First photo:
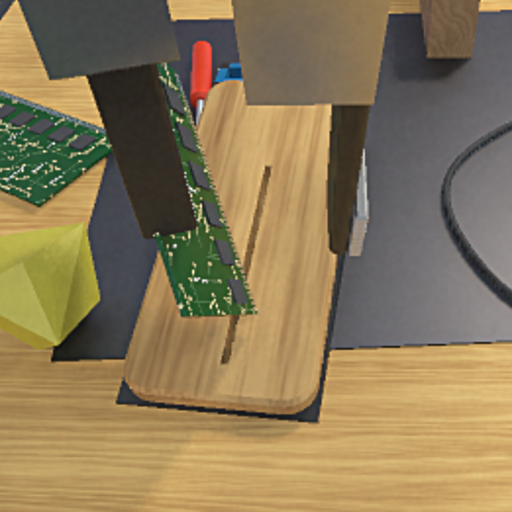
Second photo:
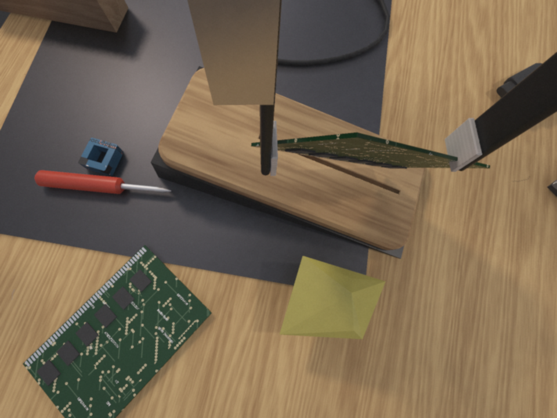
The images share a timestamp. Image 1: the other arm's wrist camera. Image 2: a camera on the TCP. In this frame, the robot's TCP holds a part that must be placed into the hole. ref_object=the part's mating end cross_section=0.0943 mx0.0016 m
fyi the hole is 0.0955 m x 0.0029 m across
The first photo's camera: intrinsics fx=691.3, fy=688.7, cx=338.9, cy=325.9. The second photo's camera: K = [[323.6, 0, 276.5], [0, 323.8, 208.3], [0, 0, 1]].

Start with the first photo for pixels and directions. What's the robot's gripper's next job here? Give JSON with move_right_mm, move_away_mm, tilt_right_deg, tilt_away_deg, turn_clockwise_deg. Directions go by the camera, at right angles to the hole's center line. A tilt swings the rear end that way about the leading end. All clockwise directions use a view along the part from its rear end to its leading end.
{"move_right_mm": 5.9, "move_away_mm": -11.4, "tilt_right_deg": 18, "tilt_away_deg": 28, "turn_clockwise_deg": 22}
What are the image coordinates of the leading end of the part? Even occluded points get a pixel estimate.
(215, 192)
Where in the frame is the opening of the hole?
(248, 256)
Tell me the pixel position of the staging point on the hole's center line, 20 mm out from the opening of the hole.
(240, 223)
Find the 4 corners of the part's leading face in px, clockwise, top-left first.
(175, 79), (179, 77), (256, 307), (252, 308)
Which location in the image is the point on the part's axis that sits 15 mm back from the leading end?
(198, 185)
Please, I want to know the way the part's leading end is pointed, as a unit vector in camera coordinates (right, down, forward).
[0.21, -0.03, 0.98]
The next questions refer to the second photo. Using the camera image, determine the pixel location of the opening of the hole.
(330, 164)
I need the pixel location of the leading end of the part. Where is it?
(325, 157)
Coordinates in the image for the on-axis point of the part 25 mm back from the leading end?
(362, 156)
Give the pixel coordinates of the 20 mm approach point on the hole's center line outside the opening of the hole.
(341, 152)
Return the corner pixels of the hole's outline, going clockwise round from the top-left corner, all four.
(261, 135), (398, 189), (397, 193), (260, 139)
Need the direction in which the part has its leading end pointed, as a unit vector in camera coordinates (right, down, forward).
[-0.58, -0.11, 0.81]
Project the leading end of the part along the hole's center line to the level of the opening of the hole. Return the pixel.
(313, 173)
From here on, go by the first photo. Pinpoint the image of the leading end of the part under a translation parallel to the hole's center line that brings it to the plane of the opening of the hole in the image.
(227, 237)
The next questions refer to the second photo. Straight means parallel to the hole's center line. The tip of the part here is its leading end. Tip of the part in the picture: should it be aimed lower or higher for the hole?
lower
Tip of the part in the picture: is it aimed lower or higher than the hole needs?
higher
